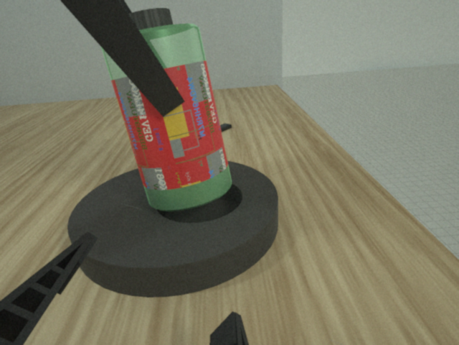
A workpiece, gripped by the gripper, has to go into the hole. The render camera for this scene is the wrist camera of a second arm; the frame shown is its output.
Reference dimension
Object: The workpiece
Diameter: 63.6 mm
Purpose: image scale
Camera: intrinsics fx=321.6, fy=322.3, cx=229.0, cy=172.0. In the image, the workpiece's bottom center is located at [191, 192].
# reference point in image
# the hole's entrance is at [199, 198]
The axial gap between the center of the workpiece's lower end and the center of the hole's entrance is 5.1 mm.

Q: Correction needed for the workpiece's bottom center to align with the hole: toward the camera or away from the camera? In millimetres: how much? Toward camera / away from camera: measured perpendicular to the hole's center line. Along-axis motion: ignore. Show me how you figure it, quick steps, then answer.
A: Bottom at [191, 192], hole at [199, 198]
Gap along the axis ≈ 5.1 mm
Pushed straight in, it lands at [192, 198]
Its miss has a component of 0.9 px away from the camera
Scale that way ≈ 0.64 px/mm
Offset = 0.9 / 0.64 = 1.4 mm
Final answer: Toward, 1.4 mm

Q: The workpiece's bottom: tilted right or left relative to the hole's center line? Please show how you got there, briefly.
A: Bottom at [191, 192]
50 mm back along its center line: [174, 128]
If it were straight, that would be at [182, 129]
The difference has a component of 8.2 px left
At about 1.44 px/mm, that's 8.2 / 1.44 = 5.7 mm
Its top leans asin(5.7 / 50) = 7° that way, so its bottom points right
Final answer: Right

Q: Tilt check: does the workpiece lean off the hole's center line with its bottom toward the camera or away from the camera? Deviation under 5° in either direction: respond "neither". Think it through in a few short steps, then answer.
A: If it were straight, the workpiece would be seen about 62° from end-on
It's seen about 69° from end-on
Its top leans 69 - 62 = 7° away from the camera, so its bottom points toward the camera
Final answer: Toward

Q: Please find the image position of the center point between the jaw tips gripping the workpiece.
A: [171, 98]

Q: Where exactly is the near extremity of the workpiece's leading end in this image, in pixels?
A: [192, 208]

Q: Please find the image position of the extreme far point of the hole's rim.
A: [196, 179]

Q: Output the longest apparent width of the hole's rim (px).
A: 87 px

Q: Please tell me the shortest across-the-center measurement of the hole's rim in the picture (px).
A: 42 px

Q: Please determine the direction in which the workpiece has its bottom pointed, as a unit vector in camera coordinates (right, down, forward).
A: [0.20, 0.93, 0.32]

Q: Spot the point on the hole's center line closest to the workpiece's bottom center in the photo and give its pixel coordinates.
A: [198, 192]
